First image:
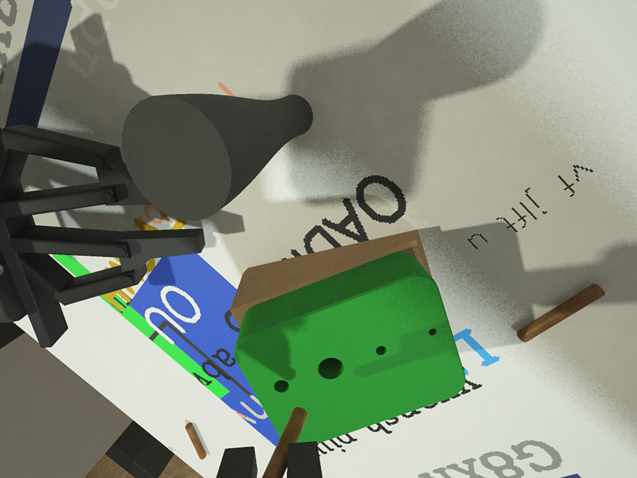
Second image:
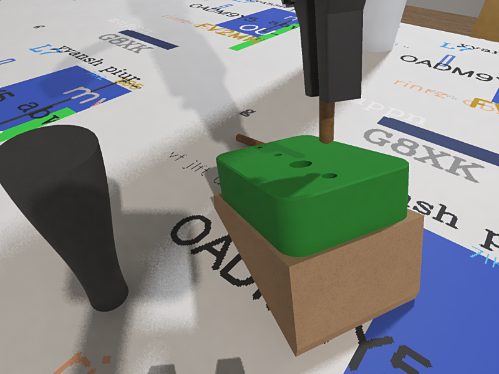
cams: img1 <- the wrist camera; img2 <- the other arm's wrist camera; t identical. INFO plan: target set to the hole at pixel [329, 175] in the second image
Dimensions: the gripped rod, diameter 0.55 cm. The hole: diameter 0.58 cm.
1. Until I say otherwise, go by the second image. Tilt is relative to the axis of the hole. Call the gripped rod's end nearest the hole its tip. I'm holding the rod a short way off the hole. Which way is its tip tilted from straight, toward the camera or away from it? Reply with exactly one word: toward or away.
away

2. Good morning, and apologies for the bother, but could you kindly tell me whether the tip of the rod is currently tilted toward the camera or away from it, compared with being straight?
Away

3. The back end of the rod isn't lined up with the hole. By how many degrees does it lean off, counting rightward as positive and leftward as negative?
+3°

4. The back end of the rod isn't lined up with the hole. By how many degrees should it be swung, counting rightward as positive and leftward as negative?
-3°

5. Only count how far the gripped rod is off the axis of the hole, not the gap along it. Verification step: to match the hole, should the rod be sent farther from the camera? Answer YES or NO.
NO

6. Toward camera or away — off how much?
7.3 mm away from the camera.
